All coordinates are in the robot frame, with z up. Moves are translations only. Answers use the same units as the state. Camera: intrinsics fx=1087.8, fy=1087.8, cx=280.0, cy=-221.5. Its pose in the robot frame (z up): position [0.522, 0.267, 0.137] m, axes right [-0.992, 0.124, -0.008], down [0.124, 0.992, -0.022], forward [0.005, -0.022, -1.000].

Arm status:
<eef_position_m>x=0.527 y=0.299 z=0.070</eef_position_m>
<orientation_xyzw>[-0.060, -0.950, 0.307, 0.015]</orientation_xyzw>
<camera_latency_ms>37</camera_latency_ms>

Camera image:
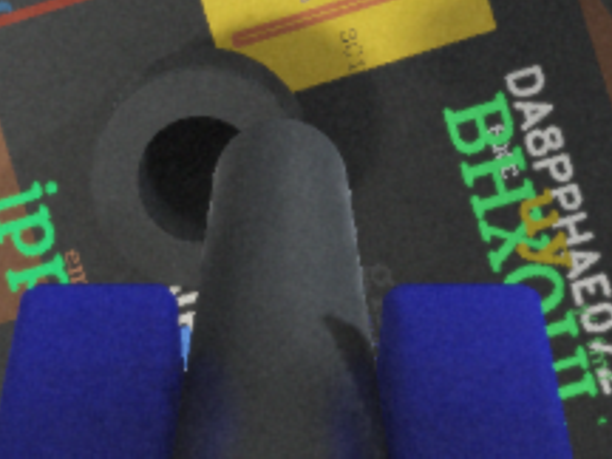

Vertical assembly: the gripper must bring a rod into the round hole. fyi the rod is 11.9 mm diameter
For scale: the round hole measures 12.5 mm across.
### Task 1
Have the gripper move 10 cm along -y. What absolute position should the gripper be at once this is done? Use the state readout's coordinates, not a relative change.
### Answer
x=0.527 y=0.199 z=0.070
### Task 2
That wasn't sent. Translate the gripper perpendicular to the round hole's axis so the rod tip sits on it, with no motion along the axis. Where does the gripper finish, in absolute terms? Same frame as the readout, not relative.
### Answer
x=0.535 y=0.301 z=0.070
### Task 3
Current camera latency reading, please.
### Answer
37 ms
